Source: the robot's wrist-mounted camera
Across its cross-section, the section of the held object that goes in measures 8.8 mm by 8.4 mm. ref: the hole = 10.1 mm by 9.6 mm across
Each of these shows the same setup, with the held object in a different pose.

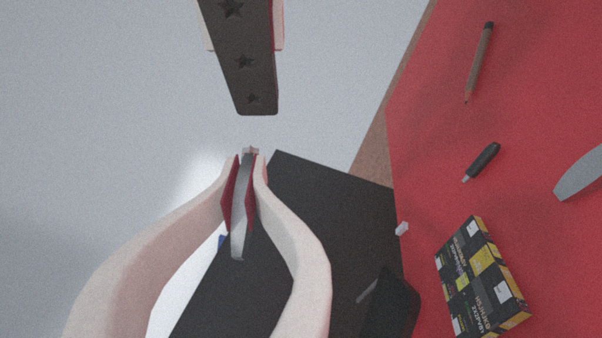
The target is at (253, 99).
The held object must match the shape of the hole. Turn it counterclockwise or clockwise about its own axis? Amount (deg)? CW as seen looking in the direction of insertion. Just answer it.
Counterclockwise, 2°
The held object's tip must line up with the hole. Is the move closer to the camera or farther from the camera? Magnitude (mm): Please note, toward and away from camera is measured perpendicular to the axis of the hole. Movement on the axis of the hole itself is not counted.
Closer, 3.9 mm
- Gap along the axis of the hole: 29.2 mm

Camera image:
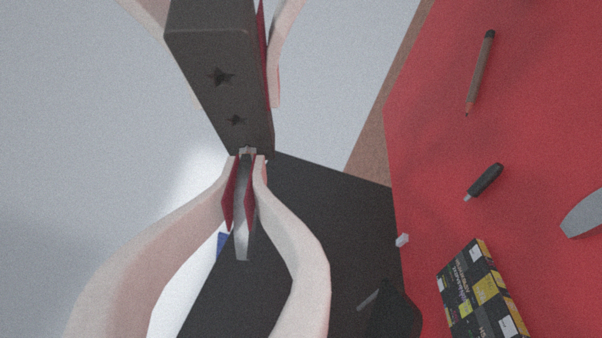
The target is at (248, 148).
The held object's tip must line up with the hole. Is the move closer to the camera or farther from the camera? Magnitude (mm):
0.0 mm
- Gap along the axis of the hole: 0.2 mm

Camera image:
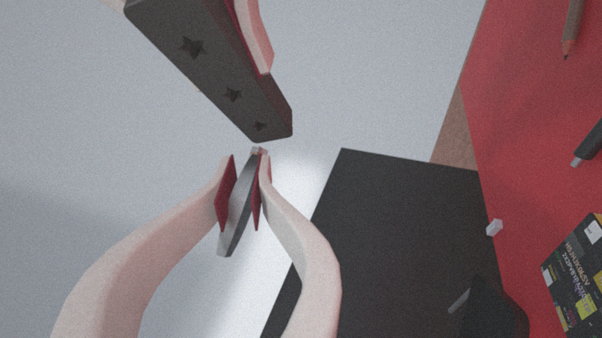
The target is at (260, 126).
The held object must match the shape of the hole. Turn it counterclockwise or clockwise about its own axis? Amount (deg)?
Counterclockwise, 18°
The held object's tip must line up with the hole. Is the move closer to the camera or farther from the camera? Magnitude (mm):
Closer, 4.8 mm
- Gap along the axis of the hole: 10.4 mm

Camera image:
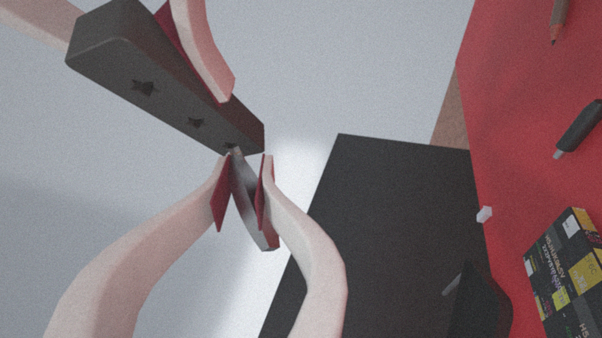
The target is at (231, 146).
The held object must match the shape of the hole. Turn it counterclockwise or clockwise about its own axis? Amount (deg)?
Clockwise, 4°
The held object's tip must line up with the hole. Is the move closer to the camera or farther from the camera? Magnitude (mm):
Closer, 1.4 mm
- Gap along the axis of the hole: 2.1 mm

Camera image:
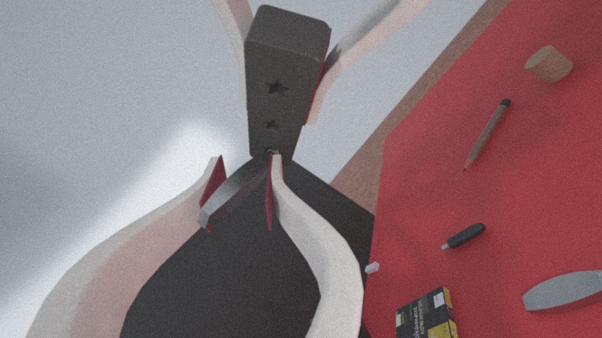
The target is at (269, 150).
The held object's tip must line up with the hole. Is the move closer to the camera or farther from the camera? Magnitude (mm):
Farther, 1.8 mm
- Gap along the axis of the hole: 2.4 mm

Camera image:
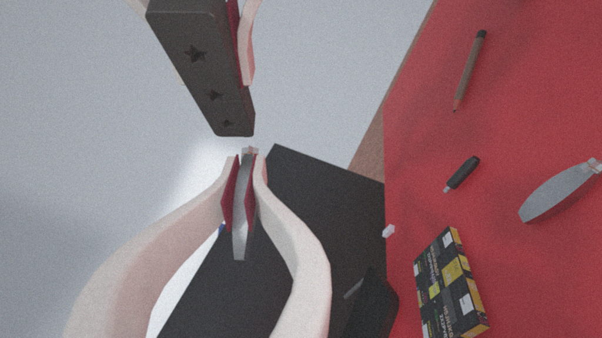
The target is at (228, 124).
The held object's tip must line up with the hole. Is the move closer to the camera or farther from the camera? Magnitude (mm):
Farther, 14.0 mm
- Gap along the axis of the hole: 20.6 mm
